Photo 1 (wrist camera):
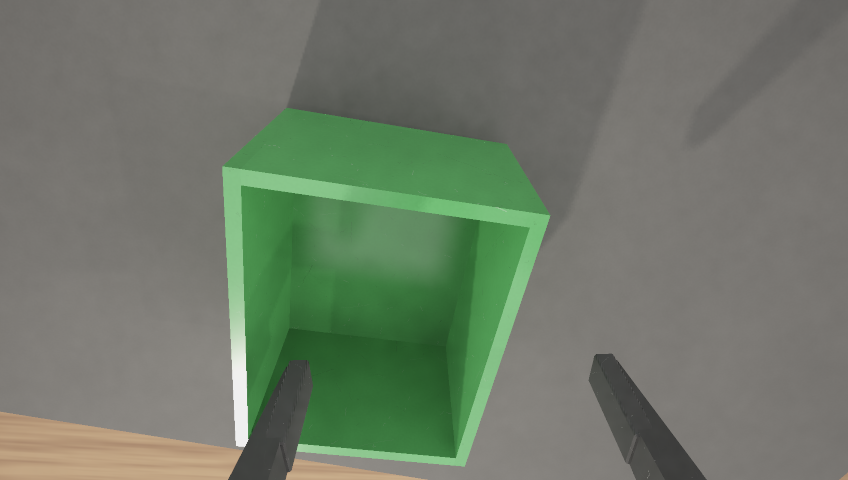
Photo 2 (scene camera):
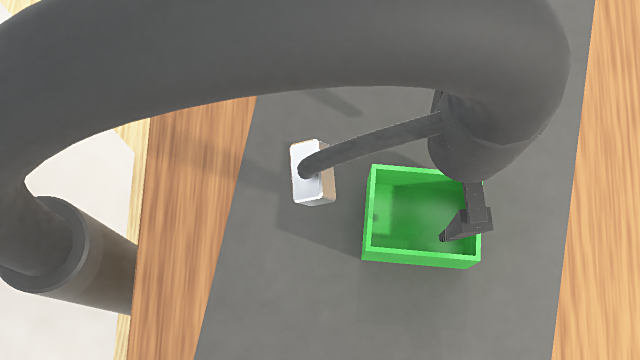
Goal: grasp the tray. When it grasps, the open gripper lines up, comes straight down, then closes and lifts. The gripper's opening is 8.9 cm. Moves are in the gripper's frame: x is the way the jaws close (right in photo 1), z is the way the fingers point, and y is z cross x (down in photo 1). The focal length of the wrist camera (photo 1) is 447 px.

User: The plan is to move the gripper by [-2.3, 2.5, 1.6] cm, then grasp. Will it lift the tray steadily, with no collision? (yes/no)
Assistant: no

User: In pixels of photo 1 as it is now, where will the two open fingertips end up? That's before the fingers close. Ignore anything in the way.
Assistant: [266, 391] and [503, 386]
